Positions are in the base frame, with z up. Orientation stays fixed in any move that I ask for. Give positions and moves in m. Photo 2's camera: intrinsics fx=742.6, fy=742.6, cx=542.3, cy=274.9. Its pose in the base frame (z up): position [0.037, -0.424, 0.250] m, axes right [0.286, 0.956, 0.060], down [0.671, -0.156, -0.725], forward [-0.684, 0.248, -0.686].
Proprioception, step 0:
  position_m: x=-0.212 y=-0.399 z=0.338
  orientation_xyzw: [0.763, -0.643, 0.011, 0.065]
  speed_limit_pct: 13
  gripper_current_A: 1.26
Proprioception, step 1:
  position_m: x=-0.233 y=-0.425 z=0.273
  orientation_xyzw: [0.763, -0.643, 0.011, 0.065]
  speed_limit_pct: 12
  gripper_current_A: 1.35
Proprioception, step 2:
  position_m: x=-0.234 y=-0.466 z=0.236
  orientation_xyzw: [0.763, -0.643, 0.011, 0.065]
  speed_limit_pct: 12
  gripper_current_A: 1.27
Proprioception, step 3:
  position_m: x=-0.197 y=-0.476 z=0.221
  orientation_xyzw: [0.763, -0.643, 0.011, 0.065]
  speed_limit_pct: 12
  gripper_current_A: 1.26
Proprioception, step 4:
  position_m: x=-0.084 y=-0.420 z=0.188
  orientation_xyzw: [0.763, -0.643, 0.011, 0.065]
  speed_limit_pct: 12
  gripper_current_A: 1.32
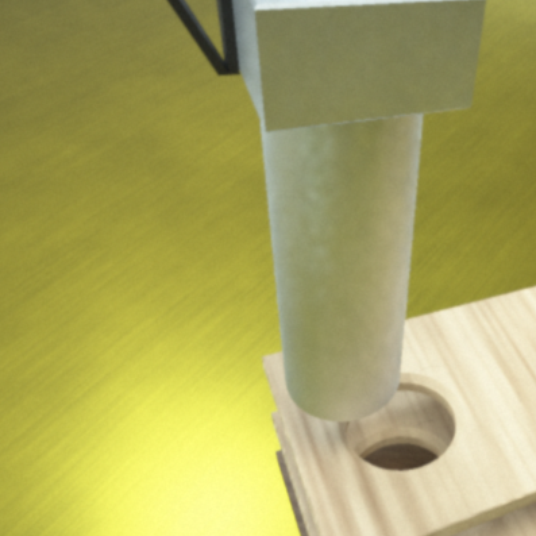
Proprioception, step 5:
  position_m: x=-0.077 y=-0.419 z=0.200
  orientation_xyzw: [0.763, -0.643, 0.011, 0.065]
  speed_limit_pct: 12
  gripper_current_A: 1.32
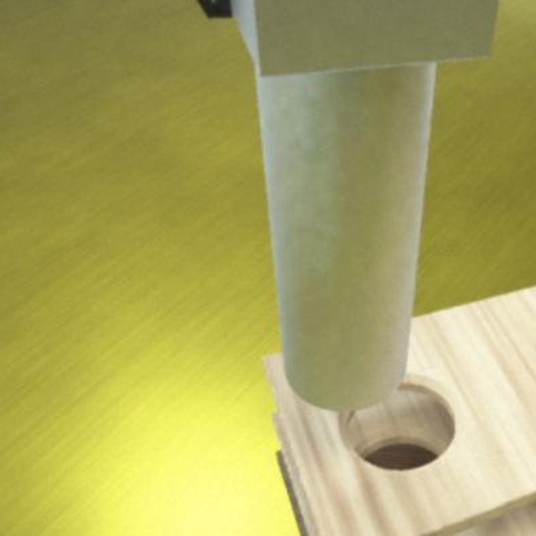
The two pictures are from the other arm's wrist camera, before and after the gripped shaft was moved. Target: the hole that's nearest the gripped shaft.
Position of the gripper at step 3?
x=-0.197 y=-0.476 z=0.221
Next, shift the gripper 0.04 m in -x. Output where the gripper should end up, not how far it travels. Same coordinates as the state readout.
x=-0.117 y=-0.419 z=0.200
